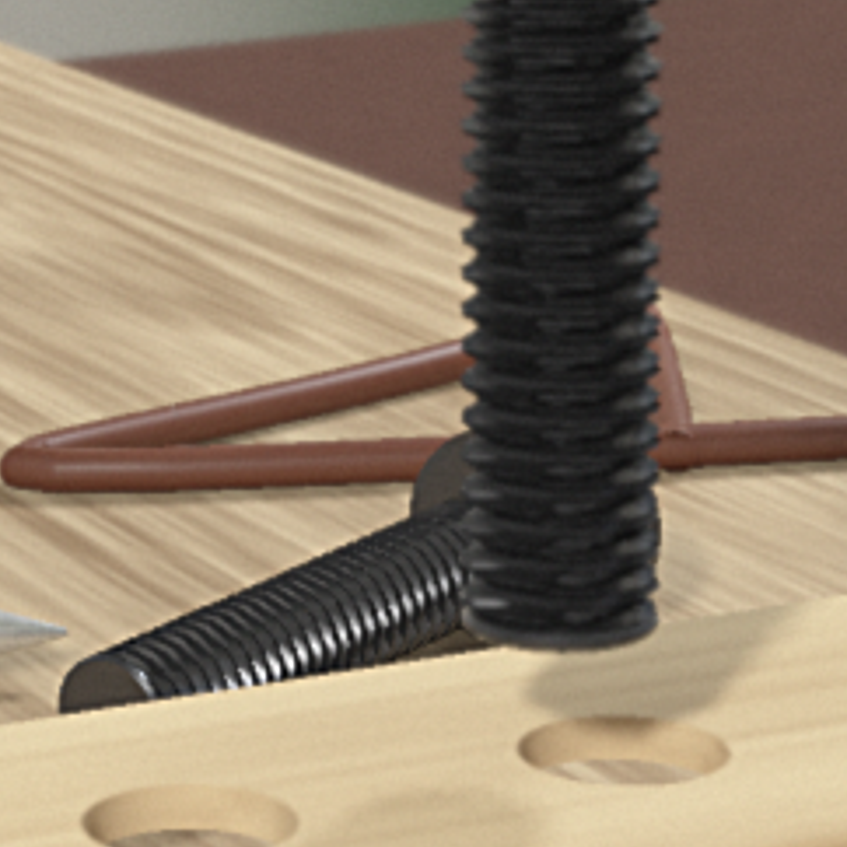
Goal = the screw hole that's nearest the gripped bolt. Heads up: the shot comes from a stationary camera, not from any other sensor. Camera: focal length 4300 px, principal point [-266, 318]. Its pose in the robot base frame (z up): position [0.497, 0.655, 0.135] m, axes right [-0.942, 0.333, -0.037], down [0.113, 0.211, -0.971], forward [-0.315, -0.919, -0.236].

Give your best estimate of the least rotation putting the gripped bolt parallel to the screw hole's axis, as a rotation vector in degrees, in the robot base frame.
[-2, 1, 0]

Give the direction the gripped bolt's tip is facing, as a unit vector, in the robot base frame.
[0.01, 0.03, -1.00]

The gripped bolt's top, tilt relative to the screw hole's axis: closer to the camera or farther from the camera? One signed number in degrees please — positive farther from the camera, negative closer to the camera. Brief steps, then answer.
Tip at [559, 628]
30 mm back along its center line: [560, 133]
If it were straight, that would be at [563, 135]
The difference has a component of 3.1 px farther from the camera
At about 3.4 px/mm, that's 3.1 / 3.4 = 0.9 mm
Its top leans asin(0.9 / 30) = 2° that way, so its tip points closer to the camera
Final answer: 2

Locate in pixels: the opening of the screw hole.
[623, 750]

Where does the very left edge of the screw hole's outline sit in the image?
[516, 747]

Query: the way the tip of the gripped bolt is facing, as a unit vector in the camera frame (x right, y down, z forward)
[0.04, 0.98, 0.21]

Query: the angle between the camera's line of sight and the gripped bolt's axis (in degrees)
74 degrees

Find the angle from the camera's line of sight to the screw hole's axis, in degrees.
71 degrees

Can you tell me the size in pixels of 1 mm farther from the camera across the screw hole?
5.5

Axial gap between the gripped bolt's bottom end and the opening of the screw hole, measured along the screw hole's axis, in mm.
8.1 mm

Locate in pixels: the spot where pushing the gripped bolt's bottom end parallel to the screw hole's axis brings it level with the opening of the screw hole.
[558, 755]
